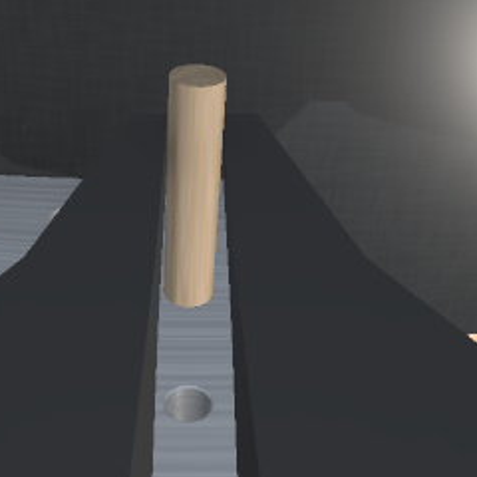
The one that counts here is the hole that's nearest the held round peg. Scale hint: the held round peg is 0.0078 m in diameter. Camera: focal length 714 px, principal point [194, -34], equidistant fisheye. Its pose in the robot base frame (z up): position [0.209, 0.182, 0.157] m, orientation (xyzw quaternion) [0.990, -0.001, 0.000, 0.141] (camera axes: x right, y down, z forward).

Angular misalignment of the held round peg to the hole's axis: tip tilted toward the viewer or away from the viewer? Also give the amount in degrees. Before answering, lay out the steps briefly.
If it were straight, the held round peg would be seen about 48° from end-on
It's seen about 50° from end-on
Its back end leans 50 - 48 = 2° away from the viewer, so its tip points toward the viewer
Answer: 2° toward

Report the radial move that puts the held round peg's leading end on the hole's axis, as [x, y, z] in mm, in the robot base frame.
[0.0, 0.0, 4.3]

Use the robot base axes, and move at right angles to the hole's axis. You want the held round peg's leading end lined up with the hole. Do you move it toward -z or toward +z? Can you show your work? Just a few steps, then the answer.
Move to the right ≈ -0.1 mm, along [1.00, 0.00, -0.01]
Move away from the viewer ≈ -4.3 mm, along [-0.01, 0.00, -1.00]
z: -0.1 × -0.01 + -4.3 × -1.0 = 4.3 mm
Answer: +z

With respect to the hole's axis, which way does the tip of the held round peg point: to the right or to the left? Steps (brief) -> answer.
Tip at [187, 291]
30 mm back along its center line: [195, 126]
If it were straight, that would be at [186, 129]
The difference has a component of 8.7 px to the right
At about 7.24 px/mm, that's 8.7 / 7.24 = 1.2 mm
Its back end leans asin(1.2 / 30) = 2° that way, so its tip points to the left
Answer: Left

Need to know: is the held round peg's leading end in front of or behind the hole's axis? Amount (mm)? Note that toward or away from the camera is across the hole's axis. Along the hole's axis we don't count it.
4.3 mm behind

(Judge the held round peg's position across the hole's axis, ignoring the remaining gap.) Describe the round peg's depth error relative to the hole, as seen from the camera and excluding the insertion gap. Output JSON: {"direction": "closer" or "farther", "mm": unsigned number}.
{"direction": "farther", "mm": 4.3}

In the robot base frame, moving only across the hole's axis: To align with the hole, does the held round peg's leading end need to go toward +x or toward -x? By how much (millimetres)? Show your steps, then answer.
Move to the right ≈ -0.1 mm, along [1.00, 0.00, -0.01]
Move away from the viewer ≈ -4.3 mm, along [-0.01, 0.00, -1.00]
x: -0.1 × 1.0 + -4.3 × -0.01 = -0.1 mm
Answer: 0.1 mm -x

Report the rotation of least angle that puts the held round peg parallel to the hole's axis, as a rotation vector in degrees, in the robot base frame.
[2, 0, 2]

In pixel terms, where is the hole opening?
[188, 403]

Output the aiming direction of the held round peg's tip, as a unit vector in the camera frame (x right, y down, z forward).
[-0.04, 0.97, 0.25]

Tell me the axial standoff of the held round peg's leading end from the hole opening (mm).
23.8

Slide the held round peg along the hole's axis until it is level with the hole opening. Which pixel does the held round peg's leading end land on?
[188, 385]

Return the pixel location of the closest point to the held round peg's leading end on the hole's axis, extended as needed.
[187, 309]

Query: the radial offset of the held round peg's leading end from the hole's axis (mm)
4.3
